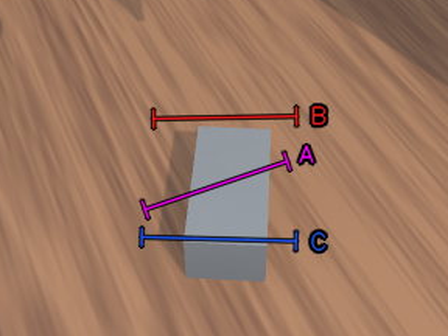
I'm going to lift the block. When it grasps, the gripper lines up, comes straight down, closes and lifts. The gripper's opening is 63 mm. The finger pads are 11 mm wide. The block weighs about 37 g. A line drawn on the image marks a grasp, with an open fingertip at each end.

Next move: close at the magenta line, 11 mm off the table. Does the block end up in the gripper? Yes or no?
Yes
